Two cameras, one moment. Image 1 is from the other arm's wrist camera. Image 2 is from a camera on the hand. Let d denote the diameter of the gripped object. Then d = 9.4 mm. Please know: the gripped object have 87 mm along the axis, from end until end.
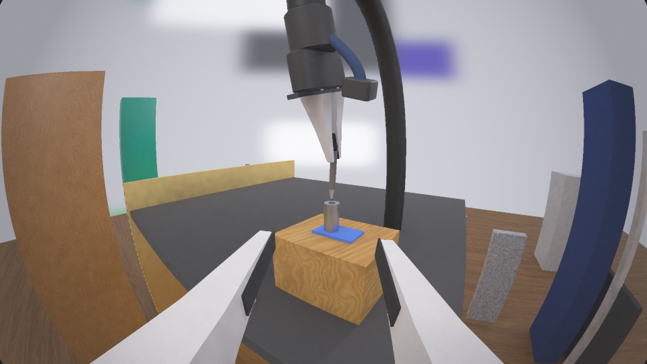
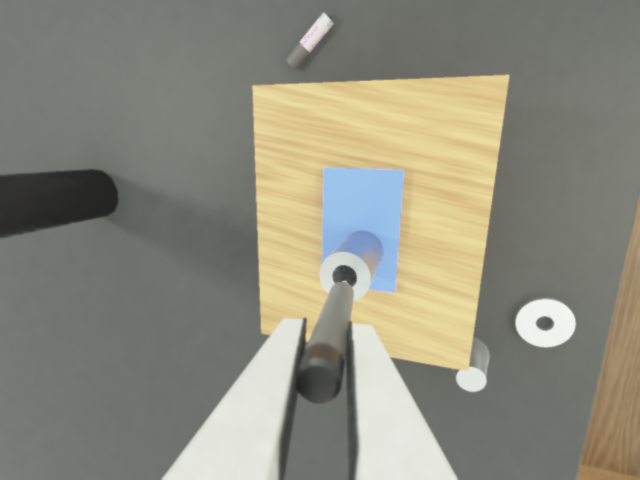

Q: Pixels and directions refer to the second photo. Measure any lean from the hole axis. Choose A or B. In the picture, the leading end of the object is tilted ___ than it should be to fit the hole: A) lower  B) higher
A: A

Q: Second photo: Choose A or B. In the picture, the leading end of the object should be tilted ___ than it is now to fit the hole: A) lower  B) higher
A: B

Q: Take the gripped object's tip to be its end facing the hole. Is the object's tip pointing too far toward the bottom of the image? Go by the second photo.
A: Yes

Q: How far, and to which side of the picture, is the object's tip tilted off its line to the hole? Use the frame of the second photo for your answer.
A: 9.7° to the left

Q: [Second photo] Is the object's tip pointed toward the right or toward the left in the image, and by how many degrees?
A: Toward the left, 9.7°

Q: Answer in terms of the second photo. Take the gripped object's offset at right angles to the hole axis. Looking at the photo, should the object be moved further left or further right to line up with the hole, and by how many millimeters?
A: Further left, 1.0 mm

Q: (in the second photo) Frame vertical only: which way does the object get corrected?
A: Toward the top

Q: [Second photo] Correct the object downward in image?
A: No
